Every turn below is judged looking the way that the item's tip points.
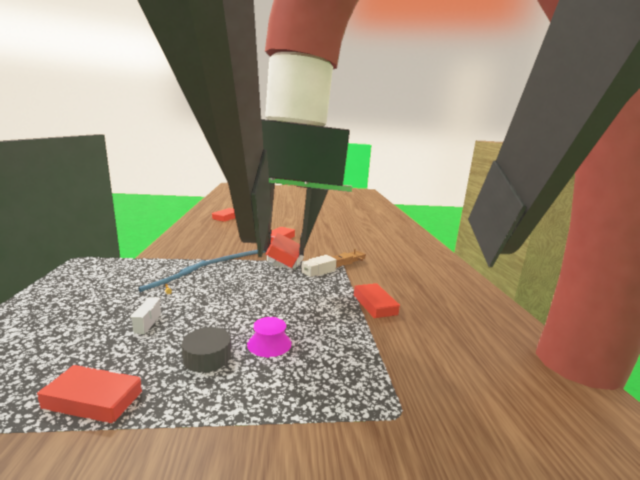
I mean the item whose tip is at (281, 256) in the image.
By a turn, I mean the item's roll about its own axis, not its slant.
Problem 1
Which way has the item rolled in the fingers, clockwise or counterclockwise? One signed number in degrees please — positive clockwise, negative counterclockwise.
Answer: -22
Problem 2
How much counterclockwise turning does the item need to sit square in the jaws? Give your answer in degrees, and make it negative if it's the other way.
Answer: -22
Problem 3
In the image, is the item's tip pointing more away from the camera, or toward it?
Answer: Toward
